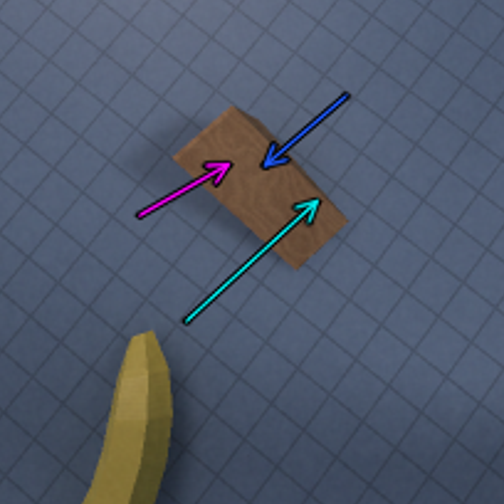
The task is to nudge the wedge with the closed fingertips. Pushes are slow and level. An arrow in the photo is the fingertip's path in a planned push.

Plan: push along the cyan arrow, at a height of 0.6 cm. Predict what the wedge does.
It slides, and turns counterclockwise by about 50° (seen from above).
